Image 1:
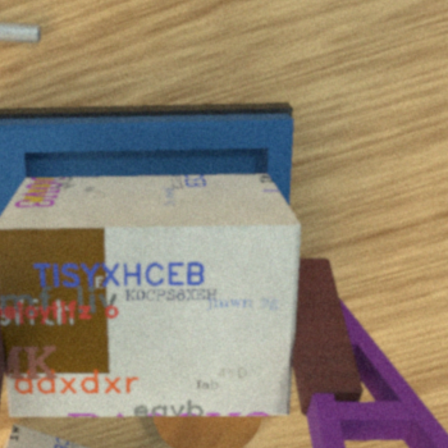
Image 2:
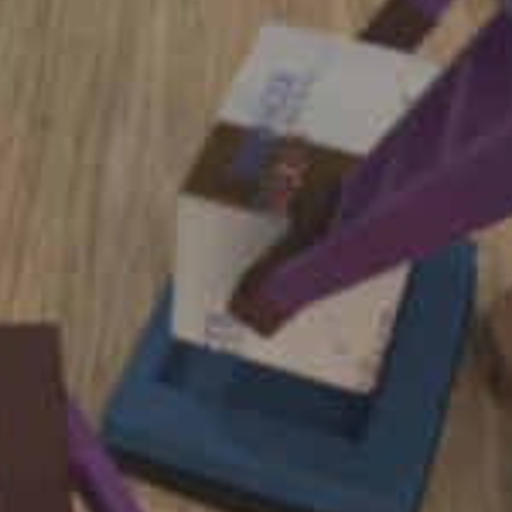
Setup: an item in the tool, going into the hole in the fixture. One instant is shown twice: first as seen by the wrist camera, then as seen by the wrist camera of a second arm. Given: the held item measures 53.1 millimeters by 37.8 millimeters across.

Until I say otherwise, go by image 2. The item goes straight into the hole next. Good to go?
Yes. It's lined up and straight, so guide it straight in.
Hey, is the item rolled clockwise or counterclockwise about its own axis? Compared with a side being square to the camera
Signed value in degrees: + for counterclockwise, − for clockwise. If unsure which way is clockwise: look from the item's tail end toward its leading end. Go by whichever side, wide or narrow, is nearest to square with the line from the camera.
-8
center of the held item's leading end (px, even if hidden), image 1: [147, 255]
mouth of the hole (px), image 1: [147, 235]
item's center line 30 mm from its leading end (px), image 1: [147, 312]
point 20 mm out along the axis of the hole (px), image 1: [147, 265]
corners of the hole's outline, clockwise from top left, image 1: [24, 152], [268, 148], [261, 311], [35, 314]
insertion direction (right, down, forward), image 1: [0.02, -0.32, 0.95]
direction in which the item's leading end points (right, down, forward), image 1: [0.03, -0.32, 0.95]
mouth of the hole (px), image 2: [297, 306]
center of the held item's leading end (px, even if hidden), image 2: [308, 268]
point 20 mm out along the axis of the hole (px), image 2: [308, 235]
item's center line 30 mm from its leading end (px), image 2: [325, 149]
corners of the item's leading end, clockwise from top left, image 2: [257, 165], [420, 207], [365, 392], [177, 336]
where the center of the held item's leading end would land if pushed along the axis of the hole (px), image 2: [301, 308]
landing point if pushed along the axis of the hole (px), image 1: [147, 238]
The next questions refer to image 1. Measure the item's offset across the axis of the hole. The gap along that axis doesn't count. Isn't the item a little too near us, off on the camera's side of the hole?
No
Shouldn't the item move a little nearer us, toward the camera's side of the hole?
Yes
